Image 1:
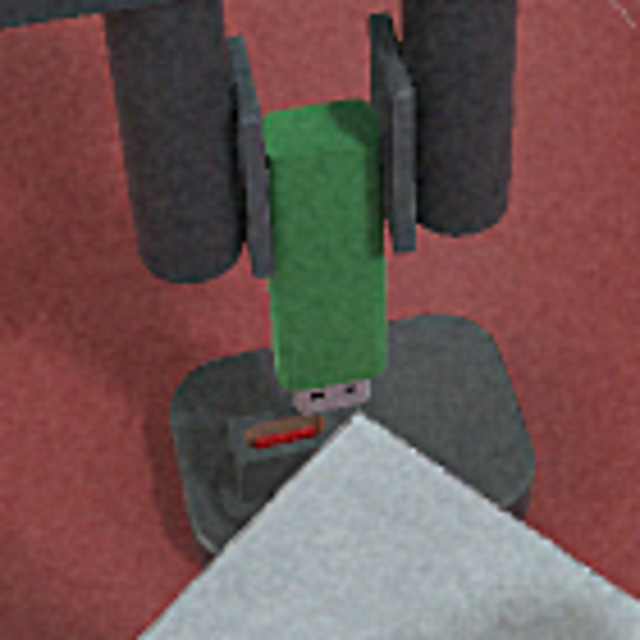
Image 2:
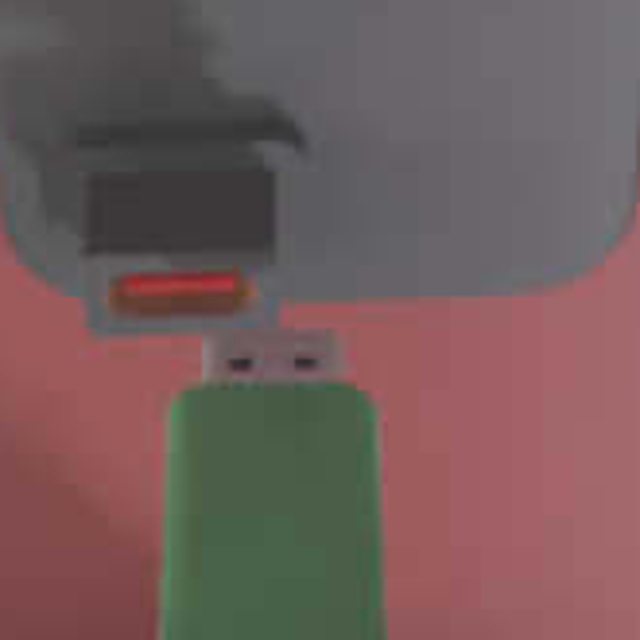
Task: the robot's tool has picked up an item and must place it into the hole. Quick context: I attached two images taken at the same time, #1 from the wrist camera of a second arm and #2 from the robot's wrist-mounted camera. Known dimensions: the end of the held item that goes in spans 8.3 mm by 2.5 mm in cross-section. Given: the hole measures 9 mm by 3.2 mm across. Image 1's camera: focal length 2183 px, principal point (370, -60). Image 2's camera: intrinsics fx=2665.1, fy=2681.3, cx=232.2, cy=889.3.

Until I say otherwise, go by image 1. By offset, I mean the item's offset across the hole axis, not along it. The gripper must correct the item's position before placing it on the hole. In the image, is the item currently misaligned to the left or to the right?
To the right
